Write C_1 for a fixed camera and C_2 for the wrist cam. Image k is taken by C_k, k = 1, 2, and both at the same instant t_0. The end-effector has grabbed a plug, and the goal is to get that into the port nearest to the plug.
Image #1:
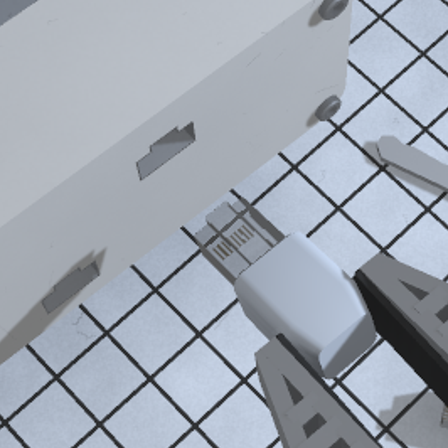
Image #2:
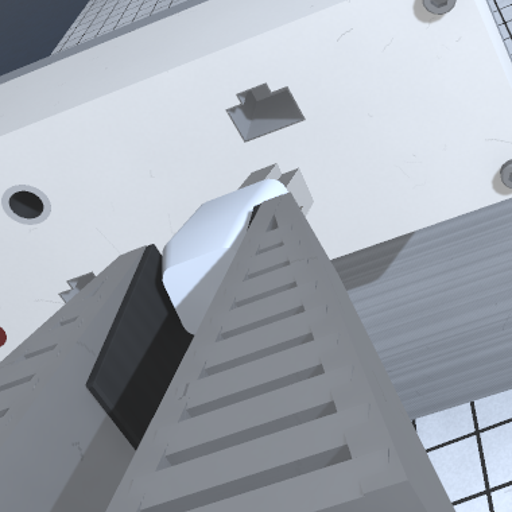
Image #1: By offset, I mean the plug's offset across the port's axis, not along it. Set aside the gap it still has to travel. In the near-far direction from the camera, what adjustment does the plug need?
Move it nearer the camera.
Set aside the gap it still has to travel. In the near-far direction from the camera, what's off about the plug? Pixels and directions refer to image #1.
It's too far from the camera.
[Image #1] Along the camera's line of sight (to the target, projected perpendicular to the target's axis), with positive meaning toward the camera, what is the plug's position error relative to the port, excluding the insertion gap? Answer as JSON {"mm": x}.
{"mm": -8.2}
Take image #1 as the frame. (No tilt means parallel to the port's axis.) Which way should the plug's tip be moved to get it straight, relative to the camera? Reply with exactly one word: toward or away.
toward
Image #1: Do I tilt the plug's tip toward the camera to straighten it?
Yes.
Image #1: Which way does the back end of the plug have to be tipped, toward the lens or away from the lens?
Away from the lens
